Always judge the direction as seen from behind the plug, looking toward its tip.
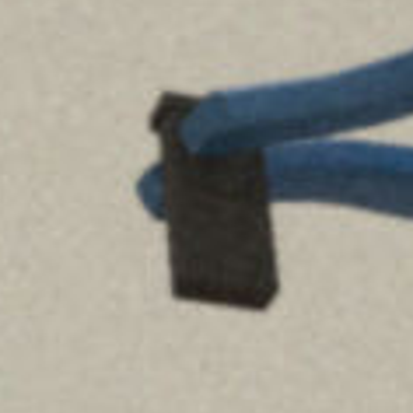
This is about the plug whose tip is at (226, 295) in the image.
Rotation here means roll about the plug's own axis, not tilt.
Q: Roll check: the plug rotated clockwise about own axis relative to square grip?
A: yes
